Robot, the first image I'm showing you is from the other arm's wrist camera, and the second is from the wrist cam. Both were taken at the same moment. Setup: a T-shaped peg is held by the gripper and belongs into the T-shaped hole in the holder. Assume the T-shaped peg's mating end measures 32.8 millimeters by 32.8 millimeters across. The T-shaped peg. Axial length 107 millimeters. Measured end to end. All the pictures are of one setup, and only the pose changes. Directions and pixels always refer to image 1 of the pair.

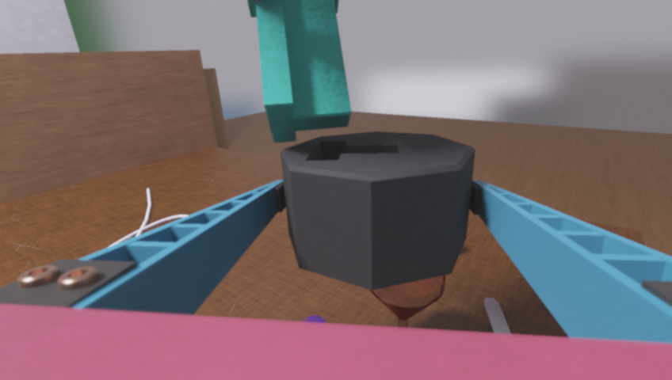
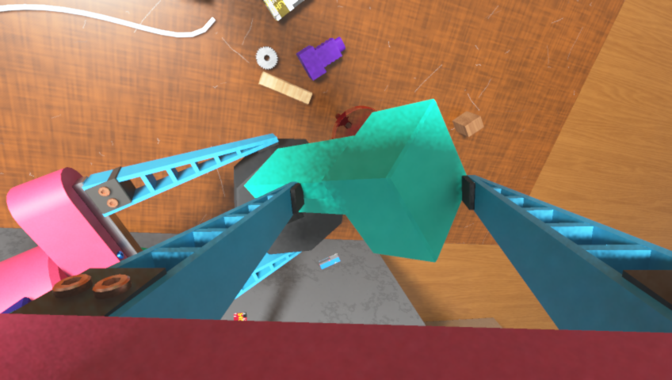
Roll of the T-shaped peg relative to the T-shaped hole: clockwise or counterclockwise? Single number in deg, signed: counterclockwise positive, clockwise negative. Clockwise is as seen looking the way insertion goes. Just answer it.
15
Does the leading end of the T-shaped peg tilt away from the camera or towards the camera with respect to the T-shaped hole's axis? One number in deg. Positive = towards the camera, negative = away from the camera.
35
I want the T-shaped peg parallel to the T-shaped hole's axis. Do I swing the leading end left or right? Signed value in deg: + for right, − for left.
-5
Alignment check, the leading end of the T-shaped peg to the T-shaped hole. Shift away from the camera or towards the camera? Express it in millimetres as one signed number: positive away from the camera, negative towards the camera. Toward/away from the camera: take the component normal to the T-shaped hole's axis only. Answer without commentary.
-0.9
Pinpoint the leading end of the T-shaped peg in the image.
(310, 124)
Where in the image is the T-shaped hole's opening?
(355, 149)
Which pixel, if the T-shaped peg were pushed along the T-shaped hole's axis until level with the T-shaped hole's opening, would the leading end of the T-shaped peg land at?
(312, 150)

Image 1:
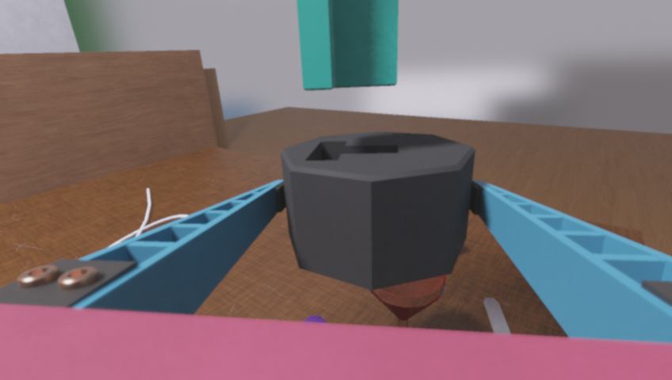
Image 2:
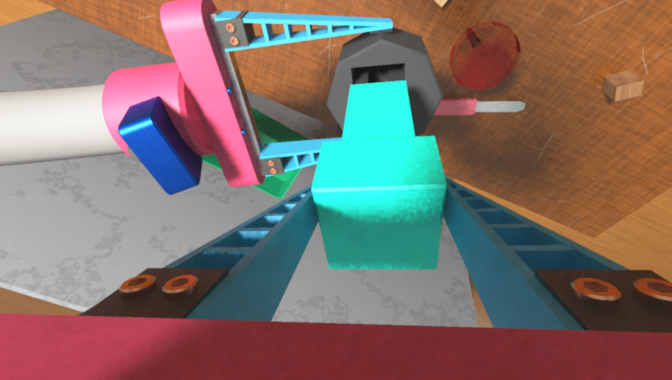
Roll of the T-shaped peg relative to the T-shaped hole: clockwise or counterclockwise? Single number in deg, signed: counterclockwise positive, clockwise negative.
0
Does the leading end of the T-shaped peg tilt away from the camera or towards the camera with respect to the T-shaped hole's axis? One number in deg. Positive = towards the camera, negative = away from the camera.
0
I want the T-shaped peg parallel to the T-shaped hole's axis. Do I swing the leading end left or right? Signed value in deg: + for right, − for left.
0
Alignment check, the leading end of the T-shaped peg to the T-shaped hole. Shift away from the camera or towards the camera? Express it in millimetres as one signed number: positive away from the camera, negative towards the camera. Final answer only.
0.0
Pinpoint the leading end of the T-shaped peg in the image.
(353, 86)
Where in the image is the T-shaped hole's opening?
(355, 149)
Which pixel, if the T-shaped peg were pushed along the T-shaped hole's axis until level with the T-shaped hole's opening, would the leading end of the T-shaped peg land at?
(355, 149)

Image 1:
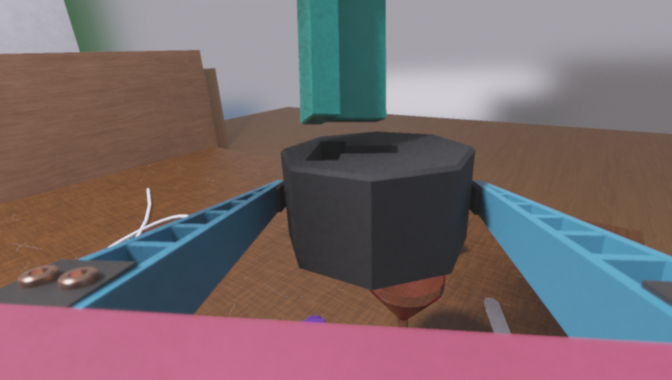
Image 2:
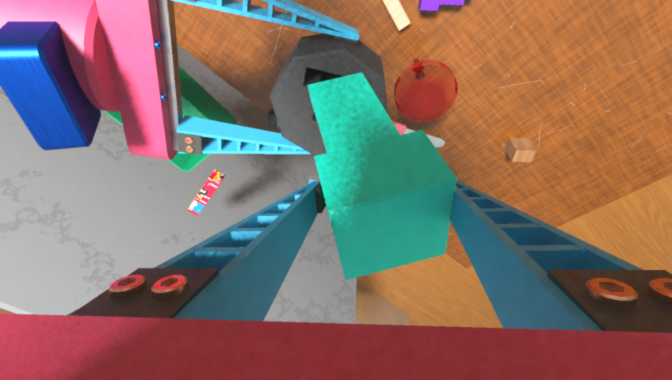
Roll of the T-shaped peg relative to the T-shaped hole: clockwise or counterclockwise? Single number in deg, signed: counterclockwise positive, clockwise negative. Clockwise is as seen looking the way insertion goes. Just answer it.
22
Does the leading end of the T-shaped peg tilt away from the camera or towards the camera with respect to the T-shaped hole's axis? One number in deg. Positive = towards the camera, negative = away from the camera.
14
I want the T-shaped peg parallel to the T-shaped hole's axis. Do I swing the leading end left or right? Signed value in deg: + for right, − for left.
1
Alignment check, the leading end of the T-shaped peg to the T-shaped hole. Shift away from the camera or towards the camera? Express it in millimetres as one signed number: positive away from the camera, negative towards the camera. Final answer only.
-6.5
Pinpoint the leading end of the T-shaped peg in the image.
(344, 120)
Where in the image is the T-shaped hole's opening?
(355, 149)
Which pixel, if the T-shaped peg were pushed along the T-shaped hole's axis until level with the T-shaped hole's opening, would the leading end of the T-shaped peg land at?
(345, 146)

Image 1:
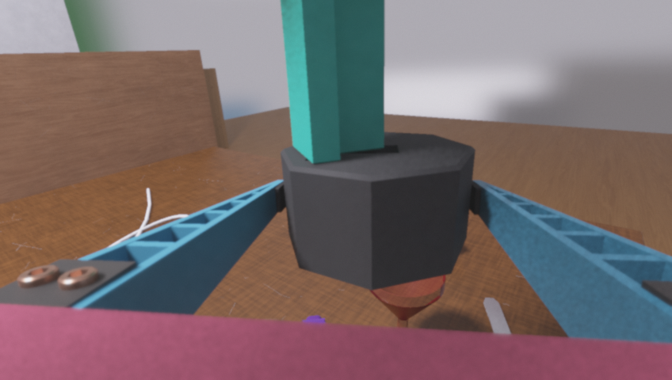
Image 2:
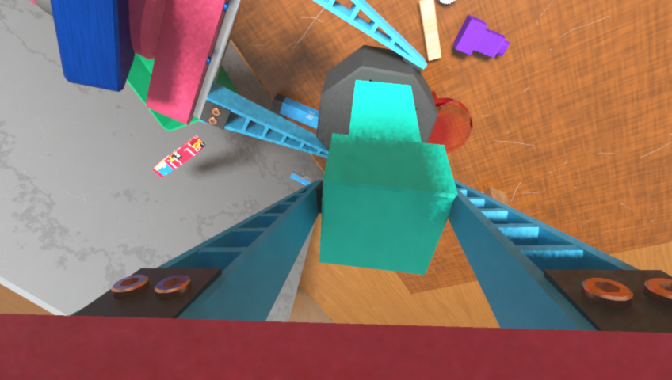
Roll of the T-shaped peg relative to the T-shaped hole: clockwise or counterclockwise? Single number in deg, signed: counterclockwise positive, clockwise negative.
27
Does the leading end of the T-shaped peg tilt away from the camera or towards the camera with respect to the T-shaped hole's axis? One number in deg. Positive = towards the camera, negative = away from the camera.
0
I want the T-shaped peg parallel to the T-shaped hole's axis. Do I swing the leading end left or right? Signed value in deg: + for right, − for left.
0
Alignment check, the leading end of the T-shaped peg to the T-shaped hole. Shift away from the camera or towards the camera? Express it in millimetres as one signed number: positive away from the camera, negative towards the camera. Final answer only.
2.1
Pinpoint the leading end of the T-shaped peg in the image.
(341, 150)
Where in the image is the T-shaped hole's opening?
(355, 149)
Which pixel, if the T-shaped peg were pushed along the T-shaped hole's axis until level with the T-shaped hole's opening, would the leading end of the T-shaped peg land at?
(341, 151)
